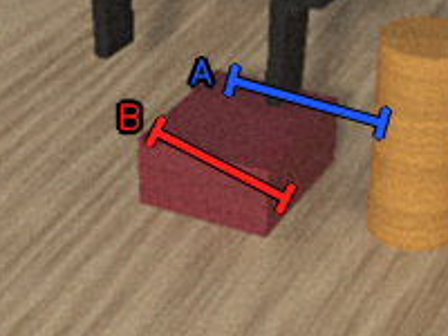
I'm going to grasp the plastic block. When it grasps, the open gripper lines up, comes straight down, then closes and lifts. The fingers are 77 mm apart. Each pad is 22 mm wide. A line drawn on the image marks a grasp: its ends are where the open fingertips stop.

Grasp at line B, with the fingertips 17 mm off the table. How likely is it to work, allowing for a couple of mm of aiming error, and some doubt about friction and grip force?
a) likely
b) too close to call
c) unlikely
a
